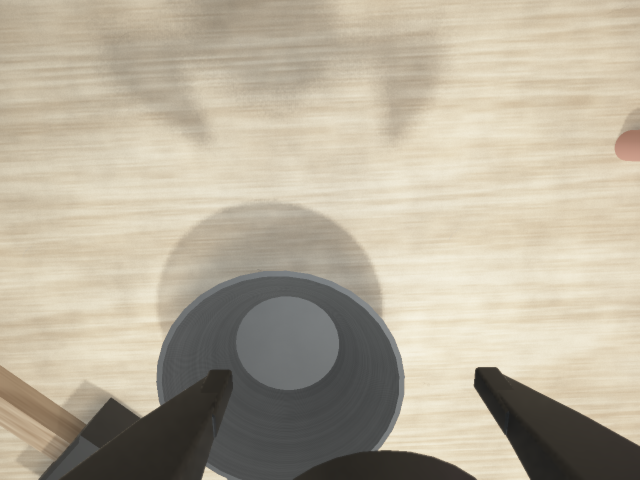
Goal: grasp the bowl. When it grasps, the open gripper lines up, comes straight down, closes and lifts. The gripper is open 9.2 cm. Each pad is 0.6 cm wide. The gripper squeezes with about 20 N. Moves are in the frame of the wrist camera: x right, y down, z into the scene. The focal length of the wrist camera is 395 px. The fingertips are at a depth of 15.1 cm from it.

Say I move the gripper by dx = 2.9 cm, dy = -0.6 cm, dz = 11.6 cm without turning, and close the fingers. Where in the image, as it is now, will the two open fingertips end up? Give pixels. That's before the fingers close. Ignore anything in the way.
[313, 310] and [449, 308]

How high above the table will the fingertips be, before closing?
3.5 cm

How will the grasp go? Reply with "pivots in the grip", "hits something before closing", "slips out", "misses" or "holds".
pivots in the grip

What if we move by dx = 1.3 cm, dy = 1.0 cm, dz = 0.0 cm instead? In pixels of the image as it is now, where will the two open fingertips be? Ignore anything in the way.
[266, 404] and [507, 402]

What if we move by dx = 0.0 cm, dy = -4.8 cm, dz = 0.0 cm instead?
[232, 254] and [473, 251]

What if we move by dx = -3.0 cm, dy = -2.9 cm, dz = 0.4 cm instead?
[158, 301] and [393, 299]

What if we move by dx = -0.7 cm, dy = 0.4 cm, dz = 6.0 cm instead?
[243, 346] and [416, 345]
